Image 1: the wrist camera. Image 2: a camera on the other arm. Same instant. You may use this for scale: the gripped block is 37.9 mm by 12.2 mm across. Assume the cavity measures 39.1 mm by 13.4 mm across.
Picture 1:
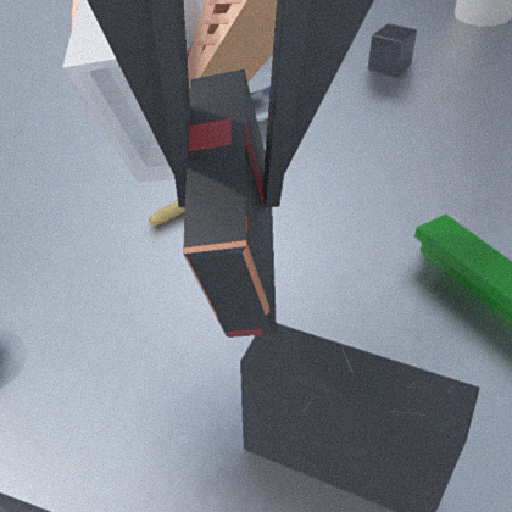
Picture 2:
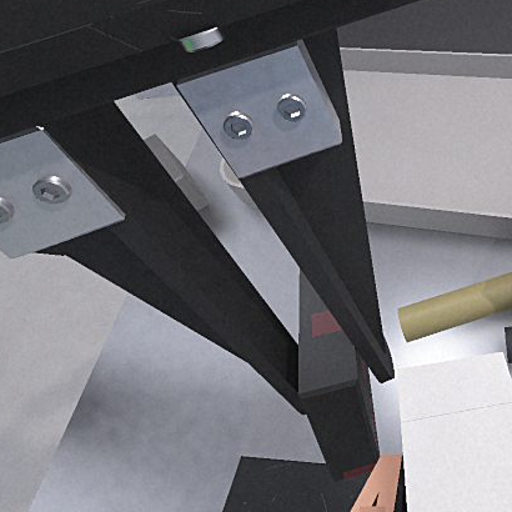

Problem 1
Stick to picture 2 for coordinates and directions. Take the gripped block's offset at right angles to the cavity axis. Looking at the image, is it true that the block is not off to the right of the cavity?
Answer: Yes
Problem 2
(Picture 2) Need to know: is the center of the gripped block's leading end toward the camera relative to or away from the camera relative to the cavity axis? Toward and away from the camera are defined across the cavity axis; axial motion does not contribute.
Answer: away
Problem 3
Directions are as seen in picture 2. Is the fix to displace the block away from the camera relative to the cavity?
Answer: No
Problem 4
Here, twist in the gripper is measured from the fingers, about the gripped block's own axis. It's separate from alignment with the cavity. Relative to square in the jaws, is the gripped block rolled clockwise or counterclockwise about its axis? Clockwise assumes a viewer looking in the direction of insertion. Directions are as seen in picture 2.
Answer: counterclockwise
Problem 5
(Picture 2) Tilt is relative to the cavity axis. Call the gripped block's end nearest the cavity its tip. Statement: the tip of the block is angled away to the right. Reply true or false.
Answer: true
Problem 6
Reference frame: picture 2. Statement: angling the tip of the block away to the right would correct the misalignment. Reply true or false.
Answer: false
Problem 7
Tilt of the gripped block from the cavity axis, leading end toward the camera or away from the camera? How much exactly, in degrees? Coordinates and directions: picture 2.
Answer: away, 3 degrees
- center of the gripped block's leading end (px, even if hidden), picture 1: (234, 129)
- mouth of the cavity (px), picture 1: (142, 127)
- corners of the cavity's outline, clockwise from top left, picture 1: (87, 77), (139, 69), (189, 168), (145, 173)
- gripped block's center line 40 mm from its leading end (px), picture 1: (234, 268)
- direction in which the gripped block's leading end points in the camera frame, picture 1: [0.04, -0.87, 0.48]
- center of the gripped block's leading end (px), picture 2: (344, 437)
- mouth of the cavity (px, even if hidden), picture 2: (453, 428)
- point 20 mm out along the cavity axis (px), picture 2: (441, 359)
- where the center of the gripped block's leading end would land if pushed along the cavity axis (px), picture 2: (344, 452)
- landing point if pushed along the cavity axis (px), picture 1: (235, 118)
